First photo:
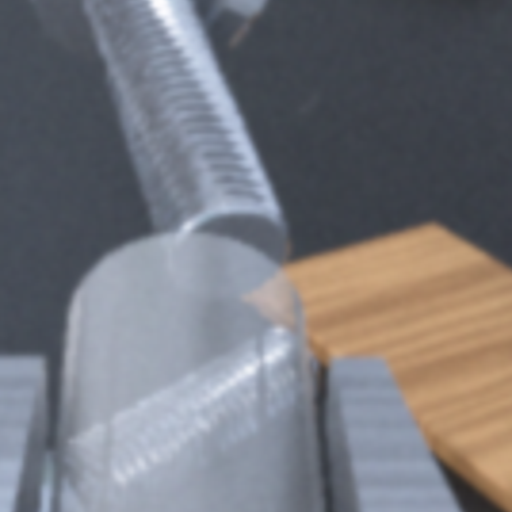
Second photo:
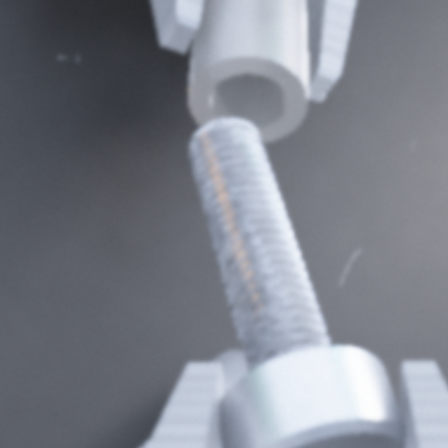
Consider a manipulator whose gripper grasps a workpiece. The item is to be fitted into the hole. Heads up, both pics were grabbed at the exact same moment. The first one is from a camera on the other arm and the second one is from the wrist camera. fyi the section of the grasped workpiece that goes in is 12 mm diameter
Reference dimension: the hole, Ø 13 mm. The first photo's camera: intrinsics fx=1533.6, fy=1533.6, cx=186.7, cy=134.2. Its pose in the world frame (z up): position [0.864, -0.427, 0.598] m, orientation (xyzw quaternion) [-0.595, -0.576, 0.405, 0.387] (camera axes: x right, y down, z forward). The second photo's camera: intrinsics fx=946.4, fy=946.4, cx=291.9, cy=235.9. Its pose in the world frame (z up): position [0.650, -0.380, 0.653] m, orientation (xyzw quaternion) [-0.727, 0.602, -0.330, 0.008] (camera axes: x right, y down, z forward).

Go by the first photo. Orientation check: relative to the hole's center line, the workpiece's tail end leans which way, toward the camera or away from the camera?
Toward
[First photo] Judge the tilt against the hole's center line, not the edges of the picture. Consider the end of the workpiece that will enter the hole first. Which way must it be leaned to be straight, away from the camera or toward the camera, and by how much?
Toward the camera, 6.8°
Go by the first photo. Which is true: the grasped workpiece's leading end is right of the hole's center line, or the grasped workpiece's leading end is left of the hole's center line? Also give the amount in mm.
Right, 3.9 mm
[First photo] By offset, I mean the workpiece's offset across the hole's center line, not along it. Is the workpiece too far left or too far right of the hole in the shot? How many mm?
Right, 3.9 mm
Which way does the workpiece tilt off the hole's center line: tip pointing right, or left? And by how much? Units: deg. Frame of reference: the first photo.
Right, 12.5°
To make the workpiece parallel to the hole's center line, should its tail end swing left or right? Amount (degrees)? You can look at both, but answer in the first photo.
Right, 12.5°
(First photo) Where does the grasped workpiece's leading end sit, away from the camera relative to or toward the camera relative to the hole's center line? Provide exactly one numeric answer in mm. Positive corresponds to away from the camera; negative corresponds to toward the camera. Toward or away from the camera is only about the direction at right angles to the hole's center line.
+0.5
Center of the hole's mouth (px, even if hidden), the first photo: [187, 328]
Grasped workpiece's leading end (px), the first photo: [230, 256]
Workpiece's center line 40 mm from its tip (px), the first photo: [143, 19]
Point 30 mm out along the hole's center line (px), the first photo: [187, 143]
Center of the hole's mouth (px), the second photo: [248, 102]
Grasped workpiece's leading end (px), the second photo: [223, 143]
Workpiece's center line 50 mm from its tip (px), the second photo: [306, 413]
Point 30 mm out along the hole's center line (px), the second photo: [244, 242]
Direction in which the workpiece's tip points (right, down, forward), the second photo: [-0.26, -0.76, 0.60]
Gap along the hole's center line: 10.9 mm
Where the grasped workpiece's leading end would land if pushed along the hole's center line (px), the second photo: [226, 96]
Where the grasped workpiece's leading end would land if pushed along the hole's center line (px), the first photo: [233, 332]
